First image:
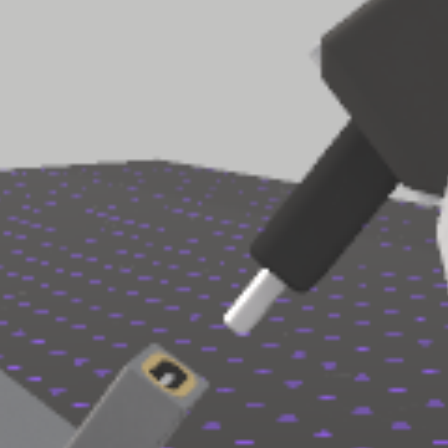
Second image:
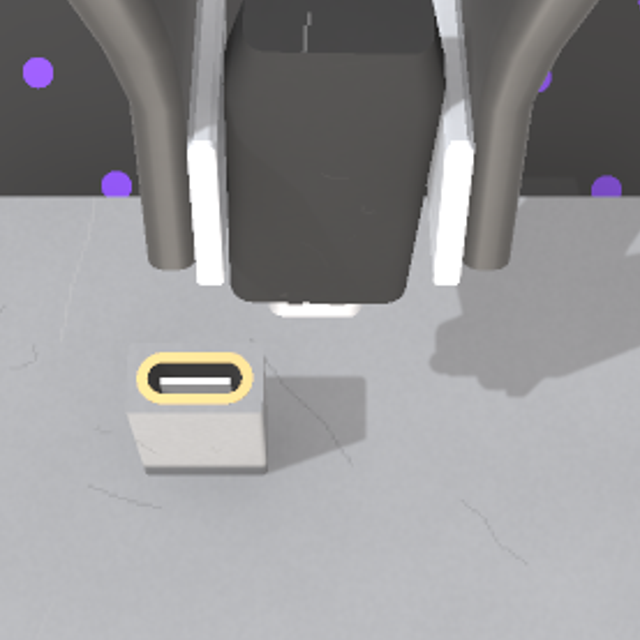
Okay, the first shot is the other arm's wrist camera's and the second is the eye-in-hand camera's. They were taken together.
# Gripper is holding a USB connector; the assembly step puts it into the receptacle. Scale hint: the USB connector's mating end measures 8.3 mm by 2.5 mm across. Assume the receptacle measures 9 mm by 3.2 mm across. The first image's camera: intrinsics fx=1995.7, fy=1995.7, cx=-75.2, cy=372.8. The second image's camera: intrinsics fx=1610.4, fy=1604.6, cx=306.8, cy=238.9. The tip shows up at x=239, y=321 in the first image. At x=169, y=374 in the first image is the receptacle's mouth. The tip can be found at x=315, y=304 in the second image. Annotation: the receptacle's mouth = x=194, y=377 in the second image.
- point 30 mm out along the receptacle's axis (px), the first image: x=353, y=128
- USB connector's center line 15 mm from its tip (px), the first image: x=342, y=193
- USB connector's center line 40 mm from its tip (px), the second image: x=335, y=59
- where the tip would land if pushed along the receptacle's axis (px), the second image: x=314, y=349
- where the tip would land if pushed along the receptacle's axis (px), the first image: x=168, y=415
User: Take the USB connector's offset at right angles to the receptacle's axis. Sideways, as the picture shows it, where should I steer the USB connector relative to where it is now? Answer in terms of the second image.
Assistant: Further left
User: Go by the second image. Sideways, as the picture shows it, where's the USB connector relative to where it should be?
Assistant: Too far right
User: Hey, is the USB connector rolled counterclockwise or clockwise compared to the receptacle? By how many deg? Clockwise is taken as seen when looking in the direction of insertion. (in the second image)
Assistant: 0°
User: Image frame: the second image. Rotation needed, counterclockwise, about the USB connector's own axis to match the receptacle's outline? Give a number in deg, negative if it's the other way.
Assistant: 0
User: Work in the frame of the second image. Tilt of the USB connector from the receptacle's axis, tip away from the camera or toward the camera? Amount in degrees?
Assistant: toward, 2°
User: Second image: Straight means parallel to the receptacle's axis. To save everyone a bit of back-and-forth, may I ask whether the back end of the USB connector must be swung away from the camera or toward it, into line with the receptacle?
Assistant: Toward
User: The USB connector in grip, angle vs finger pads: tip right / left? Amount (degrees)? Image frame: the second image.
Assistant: left, 2°
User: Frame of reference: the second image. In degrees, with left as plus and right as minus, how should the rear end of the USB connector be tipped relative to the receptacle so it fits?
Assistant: +2°
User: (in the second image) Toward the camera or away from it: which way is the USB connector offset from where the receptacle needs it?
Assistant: Away
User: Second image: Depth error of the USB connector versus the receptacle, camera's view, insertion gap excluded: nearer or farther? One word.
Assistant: farther
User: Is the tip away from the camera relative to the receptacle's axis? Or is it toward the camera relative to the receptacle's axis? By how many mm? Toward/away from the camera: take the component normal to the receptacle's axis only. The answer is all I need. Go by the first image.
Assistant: toward, 11.5 mm
